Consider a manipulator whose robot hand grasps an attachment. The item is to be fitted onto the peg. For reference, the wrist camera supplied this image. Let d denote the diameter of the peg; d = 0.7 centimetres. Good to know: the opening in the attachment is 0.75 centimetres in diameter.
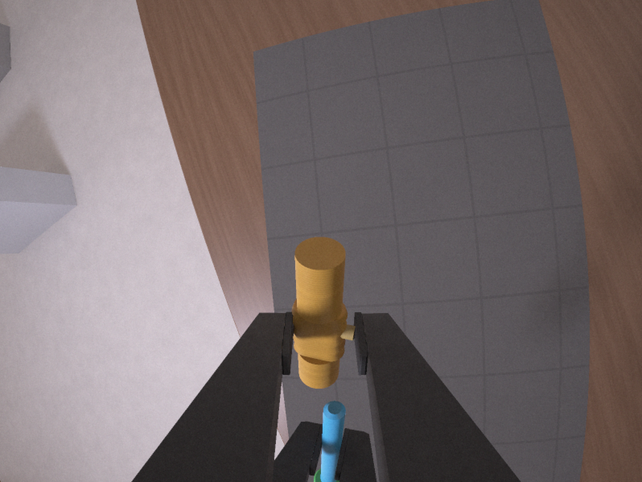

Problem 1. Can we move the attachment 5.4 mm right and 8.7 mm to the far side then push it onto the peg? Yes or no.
No. That move goes the wrong way. Shift the attachment 5.4 mm right and 8.7 mm to the near side. Then push it straight on.
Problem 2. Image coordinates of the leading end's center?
(318,372)
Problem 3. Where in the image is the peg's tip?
(334,408)
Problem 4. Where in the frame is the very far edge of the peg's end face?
(334,402)
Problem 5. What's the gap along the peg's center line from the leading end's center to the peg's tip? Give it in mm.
6.9 mm
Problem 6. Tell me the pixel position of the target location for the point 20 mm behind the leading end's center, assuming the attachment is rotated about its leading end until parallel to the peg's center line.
(319,332)
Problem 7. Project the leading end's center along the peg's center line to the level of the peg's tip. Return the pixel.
(318,384)
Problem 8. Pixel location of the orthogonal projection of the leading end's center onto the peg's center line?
(335,397)
